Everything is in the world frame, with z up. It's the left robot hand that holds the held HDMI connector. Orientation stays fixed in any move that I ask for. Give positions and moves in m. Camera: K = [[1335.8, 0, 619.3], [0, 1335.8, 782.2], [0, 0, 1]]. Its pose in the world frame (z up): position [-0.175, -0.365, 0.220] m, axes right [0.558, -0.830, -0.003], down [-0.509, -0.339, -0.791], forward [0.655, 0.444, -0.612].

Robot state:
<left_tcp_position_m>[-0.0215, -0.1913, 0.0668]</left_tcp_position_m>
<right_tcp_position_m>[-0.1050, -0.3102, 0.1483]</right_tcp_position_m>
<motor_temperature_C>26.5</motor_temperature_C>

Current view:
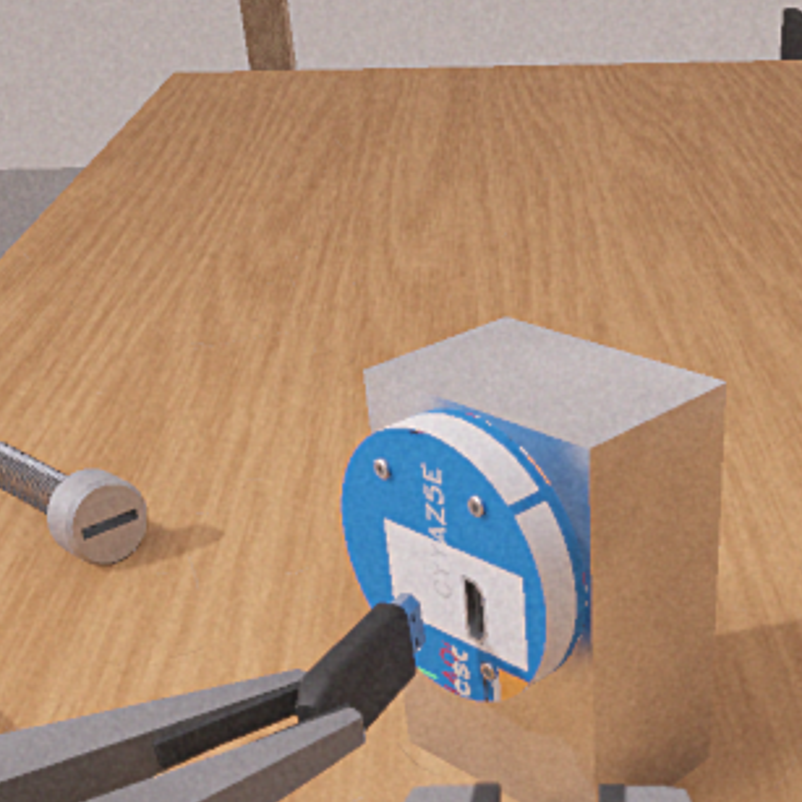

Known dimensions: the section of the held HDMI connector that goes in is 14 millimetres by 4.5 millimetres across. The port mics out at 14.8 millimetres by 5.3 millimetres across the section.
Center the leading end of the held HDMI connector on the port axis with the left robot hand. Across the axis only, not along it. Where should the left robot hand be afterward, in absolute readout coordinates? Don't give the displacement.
[-0.0223, -0.1990, 0.0668]
